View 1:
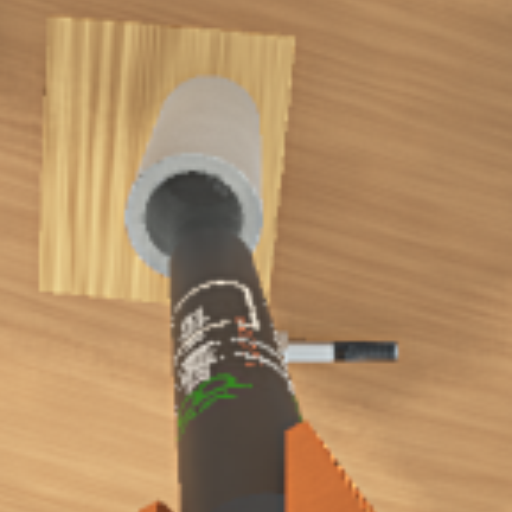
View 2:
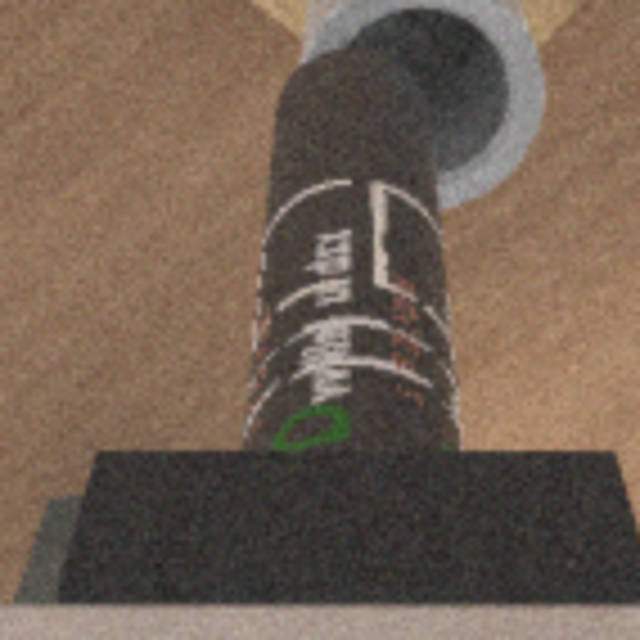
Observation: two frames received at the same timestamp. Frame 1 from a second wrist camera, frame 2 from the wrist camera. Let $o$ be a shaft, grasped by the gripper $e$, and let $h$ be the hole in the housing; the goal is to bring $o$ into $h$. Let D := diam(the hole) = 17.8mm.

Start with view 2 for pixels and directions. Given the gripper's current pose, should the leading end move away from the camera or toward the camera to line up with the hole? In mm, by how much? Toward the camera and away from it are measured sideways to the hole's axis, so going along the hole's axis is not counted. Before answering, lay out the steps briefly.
View 2: leading end at (352, 119), hole at (420, 95)
View 1: leading end at (211, 268), hole at (193, 220)
Let g be the gap along the axis, d the offset away from view 2's camera, and s the offset to the right in view 2
s ≈ -6.8 mm
In view 2 it looks 1.6 mm out along the axis: 0.29 g + 0.96 d + 0.06 s = 1.6
In view 1 it looks 7.8 mm out along the axis: 0.34 g - 0.67 d - 0.66 s = 7.8
Solving: g = 8.7 mm, d = -0.5 mm
=> away, 0.5 mm
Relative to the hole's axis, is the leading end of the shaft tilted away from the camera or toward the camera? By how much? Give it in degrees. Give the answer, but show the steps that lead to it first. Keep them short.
If it were straight, the shaft would be seen about 17° from end-on
It's seen about 24° from end-on
Its back end leans 24 - 17 = 7° away from the camera, so its leading end points toward the camera
=> toward, 7°
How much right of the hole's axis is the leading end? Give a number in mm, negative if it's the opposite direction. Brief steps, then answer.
Leading end at (352, 119), hole at (420, 95)
Gap along the axis ≈ 8.8 mm
Pushed straight in, it lands at (353, 93)
Its miss has a component of 67.2 px left
Scale that way ≈ 9.95 px/mm
Offset = 67.2 / 9.95 = 6.8 mm
=> -6.8
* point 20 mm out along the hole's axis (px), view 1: (186, 261)
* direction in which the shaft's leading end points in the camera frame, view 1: [-0.10, -0.20, 0.97]
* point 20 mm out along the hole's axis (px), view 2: (427, 159)
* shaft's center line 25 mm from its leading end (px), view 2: (352, 242)
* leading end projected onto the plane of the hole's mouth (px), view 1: (213, 250)
